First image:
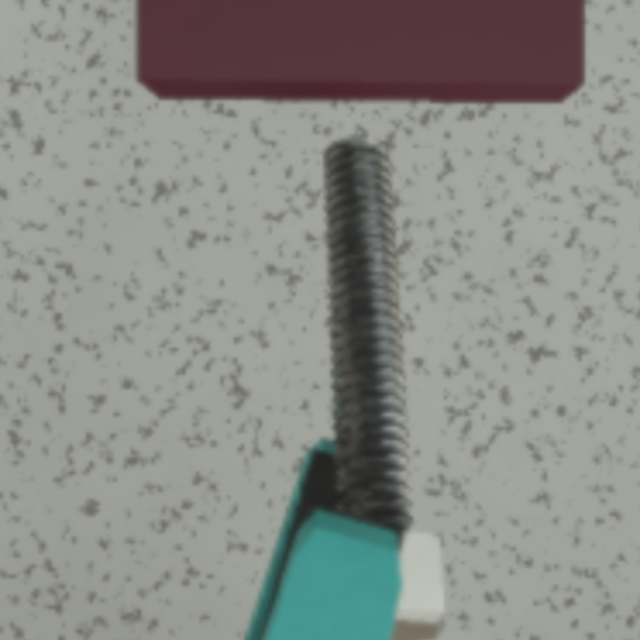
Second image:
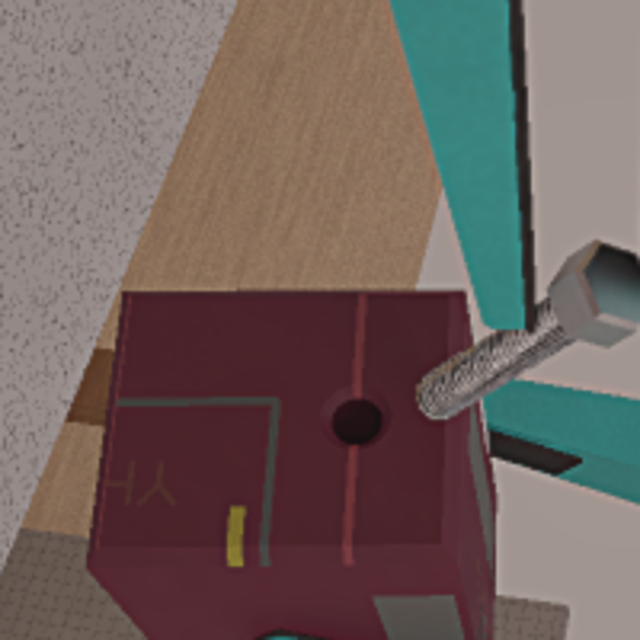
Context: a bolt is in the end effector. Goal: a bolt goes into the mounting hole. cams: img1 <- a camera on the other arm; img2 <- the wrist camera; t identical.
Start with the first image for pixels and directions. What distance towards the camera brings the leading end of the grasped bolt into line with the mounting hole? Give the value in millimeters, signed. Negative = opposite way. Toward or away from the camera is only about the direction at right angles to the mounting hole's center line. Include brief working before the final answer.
The first image: tip at (356, 150), mounting hole at (363, 89)
The second image: tip at (435, 397), mounting hole at (355, 417)
Let g be the gap along the axis, d the offset away from the first image's camera, and s the offset to the right in the first image
s ≈ -0.4 mm
In the first image it looks 3.5 mm out along the axis: 1.0 g - 0.09 d = 3.5
In the second image it looks 6.6 mm across the axis (right is positive): -0.94 d - 0.33 s = 6.6
Solving: g = 2.9 mm, d = -6.9 mm
Answer: -6.9
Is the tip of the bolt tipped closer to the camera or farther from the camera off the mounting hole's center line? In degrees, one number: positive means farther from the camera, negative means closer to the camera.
35
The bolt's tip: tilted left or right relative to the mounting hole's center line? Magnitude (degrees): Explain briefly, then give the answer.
Tip at (356, 150)
20 mm back along its center line: (373, 505)
If it were straight, that would be at (352, 503)
The difference has a component of 20.3 px right
At about 18.53 px/mm, that's 20.3 / 18.53 = 1.1 mm
Its tail end leans asin(1.1 / 20) = 3° that way, so its tip points left
Answer: left, 3 deg
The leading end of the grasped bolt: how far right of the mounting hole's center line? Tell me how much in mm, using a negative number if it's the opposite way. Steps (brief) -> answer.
Tip at (356, 150), mounting hole at (363, 89)
Gap along the axis ≈ 2.9 mm
Pushed straight in, it lands at (356, 100)
Its miss has a component of 6.1 px left
Scale that way ≈ 16.66 px/mm
Offset = 6.1 / 16.66 = 0.4 mm
Answer: -0.4
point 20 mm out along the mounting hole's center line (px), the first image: (359, 417)
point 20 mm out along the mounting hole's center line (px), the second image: (317, 301)
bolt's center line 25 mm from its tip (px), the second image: (611, 288)
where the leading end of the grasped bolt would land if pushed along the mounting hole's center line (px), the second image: (438, 412)
